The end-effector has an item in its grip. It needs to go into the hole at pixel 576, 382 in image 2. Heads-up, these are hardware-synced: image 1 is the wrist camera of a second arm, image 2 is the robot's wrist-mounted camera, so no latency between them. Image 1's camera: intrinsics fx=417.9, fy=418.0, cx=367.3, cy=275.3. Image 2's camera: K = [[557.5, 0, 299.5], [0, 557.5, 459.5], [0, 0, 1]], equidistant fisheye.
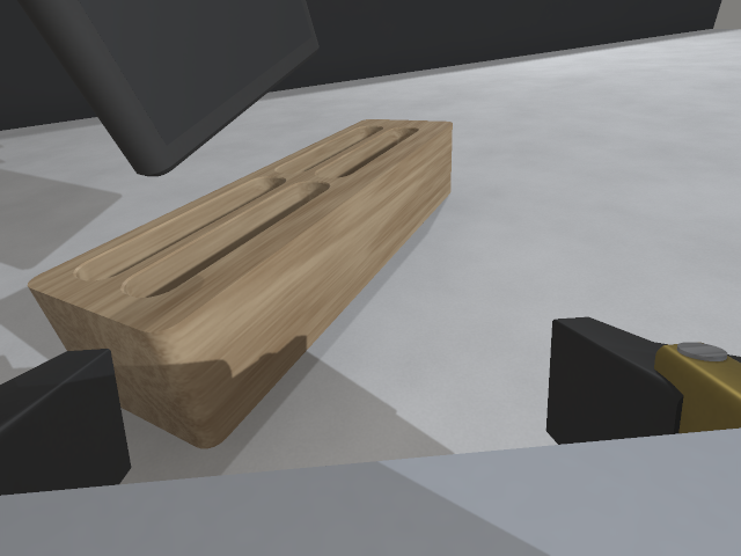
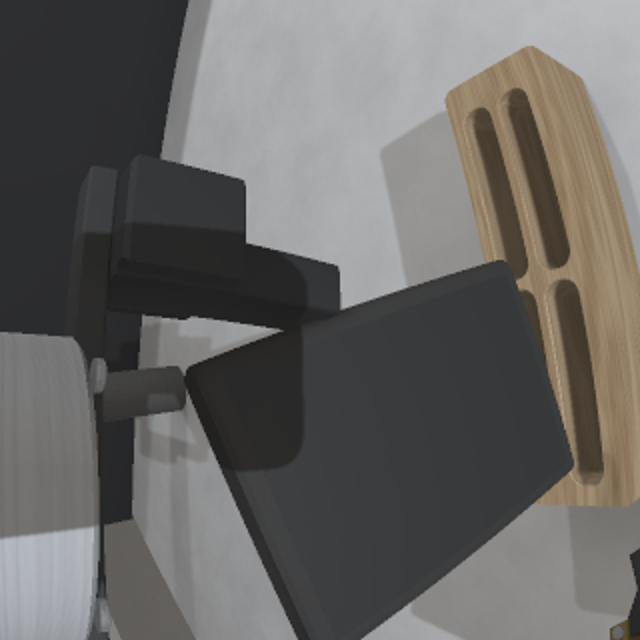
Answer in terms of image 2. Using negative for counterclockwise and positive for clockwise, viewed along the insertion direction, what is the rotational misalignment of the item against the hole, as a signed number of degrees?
-2.2°
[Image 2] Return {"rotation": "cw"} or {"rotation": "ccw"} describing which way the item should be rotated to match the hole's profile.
{"rotation": "cw"}
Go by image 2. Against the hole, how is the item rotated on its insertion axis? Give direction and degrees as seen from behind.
Anticlockwise 2.2°
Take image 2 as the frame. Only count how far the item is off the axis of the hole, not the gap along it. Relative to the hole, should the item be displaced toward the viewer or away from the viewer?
Away from the viewer
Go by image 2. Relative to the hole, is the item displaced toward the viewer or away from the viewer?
Toward the viewer
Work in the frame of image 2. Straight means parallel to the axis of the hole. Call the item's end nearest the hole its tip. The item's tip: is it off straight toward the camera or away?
Toward, by 2.4°.
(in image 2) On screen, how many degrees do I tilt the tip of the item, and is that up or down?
14.2°, down
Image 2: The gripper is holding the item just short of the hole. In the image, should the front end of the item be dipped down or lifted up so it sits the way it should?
down
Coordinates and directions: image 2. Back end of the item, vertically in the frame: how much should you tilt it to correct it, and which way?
14.2°, up
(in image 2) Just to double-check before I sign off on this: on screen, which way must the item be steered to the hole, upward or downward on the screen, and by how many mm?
Downward, 7 mm
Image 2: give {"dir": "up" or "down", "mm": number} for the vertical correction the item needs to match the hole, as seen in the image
{"dir": "down", "mm": 7}
